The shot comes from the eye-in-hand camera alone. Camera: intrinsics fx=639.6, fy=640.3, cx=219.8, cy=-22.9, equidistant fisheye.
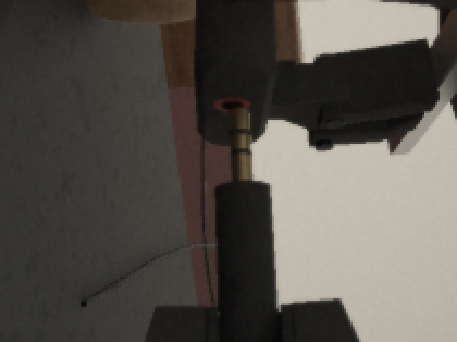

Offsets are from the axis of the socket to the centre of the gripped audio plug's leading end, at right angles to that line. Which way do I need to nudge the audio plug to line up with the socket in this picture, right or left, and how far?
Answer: Left, 1 mm

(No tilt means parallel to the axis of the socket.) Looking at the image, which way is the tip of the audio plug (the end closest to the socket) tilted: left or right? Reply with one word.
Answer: left

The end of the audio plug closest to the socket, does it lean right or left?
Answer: It leans left.

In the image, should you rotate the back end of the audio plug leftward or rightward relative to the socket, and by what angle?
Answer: Leftward, 2.1°
